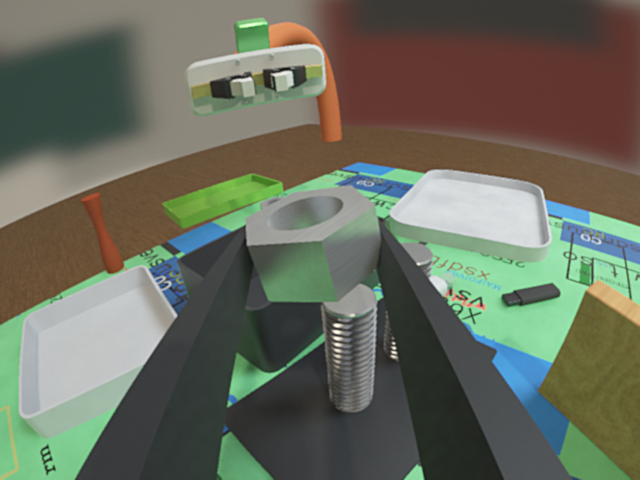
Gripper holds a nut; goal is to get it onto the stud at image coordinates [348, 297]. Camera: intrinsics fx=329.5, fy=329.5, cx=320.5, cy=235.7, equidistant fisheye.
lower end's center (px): (319, 265)
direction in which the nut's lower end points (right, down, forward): [0.23, 0.87, 0.44]
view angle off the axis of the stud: 52.1 degrees
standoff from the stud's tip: 25.8 mm
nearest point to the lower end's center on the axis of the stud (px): (346, 243)
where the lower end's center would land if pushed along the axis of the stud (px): (325, 322)

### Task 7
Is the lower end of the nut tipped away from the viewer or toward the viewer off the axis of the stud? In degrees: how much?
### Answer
0.2 degrees away

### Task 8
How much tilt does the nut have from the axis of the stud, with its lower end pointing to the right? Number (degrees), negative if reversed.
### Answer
8.9

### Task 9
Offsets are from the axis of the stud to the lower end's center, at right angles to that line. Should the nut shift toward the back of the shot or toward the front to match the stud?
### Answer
Toward the back

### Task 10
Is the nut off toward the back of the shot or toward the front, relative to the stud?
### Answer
Toward the front
